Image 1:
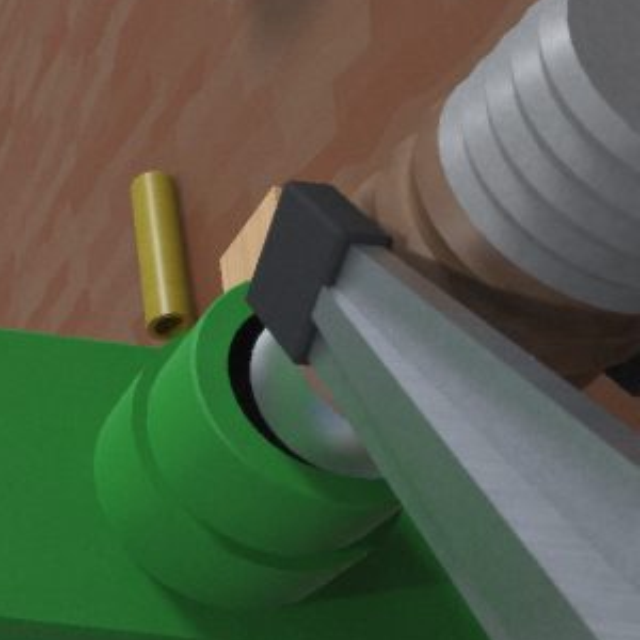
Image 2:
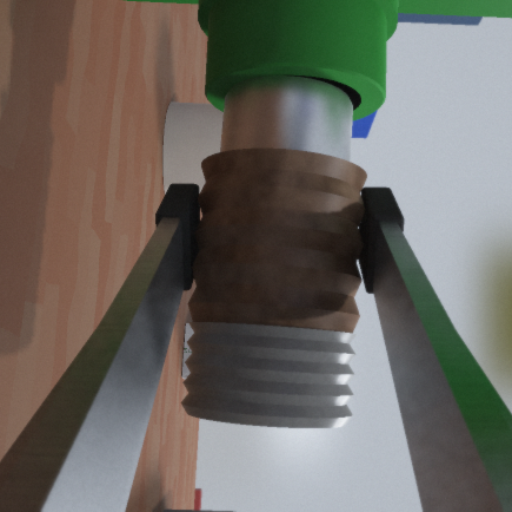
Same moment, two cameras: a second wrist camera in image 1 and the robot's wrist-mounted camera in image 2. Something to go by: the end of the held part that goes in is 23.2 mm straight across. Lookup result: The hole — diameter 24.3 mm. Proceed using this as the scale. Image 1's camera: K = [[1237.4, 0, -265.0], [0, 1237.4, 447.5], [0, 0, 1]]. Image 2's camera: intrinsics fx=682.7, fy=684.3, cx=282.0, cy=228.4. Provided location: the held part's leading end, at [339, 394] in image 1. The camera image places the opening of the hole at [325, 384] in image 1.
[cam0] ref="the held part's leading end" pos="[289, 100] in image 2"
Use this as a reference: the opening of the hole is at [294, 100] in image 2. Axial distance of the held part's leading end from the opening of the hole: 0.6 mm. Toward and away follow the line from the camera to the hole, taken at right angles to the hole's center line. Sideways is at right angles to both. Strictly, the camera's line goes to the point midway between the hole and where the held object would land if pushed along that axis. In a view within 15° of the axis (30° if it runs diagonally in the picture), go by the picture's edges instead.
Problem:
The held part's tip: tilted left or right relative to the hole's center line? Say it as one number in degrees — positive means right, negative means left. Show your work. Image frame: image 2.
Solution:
Tip at [289, 100]
50 mm back along its center line: [268, 383]
If it were straight, that would be at [279, 383]
The difference has a component of 11.0 px left
At about 5.93 px/mm, that's 11.0 / 5.93 = 1.9 mm
Its tail end leans asin(1.9 / 50) = 2° that way, so its tip points right
Final answer: 2
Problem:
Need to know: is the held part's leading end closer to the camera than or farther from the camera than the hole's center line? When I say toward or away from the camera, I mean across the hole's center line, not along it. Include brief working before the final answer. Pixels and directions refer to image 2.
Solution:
Image 2: tip at [289, 100], hole at [294, 100]
Image 1: tip at [339, 394], hole at [325, 384]
Let g be the gap along the axis, d the offset away from image 2's camera, and s the offset to the right in image 2
s ≈ -1.0 mm
In image 2 it looks 0.0 mm out along the axis: 0.94 g + 0.34 d = 0.0
In image 1 it looks 1.9 mm across the axis (down is positive): -0.69 d - 0.72 s = 1.9
Solving: g = 0.6 mm, d = -1.7 mm
Final answer: Closer
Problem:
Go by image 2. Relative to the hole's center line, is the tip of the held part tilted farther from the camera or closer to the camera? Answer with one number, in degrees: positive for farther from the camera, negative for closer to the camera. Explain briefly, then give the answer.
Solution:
If it were straight, the held part would be seen about 70° from end-on
It's seen about 69° from end-on
Its tail end leans 70 - 69 = 1° closer to the camera, so its tip points farther from the camera
Final answer: 1
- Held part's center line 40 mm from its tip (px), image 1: [582, 187]
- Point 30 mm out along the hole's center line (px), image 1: [478, 233]
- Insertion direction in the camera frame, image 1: [-0.09, 0.46, 0.89]
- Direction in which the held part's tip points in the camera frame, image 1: [-0.12, 0.44, 0.89]
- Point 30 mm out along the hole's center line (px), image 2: [289, 263]
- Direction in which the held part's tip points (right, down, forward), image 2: [0.07, -0.98, 0.18]
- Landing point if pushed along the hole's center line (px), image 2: [289, 96]
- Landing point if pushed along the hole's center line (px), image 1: [336, 397]
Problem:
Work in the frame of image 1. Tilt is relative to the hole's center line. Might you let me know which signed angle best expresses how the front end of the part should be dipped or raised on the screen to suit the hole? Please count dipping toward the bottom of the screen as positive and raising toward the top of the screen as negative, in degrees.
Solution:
+2°
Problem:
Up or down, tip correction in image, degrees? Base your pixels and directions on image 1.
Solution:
Down 2°
